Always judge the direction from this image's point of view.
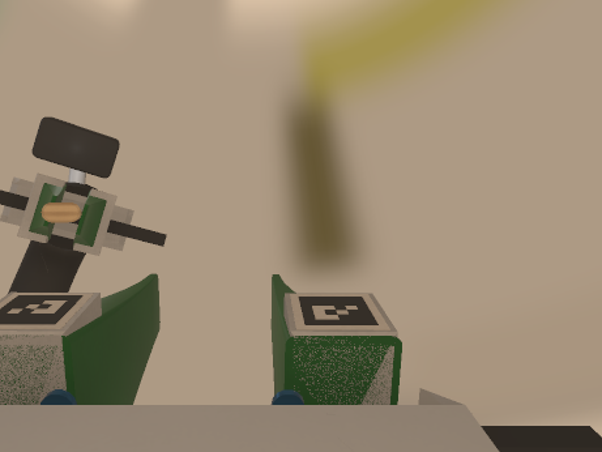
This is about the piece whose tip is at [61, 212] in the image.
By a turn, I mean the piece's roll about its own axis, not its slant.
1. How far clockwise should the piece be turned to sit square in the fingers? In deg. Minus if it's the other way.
16.6

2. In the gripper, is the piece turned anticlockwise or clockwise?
Anticlockwise
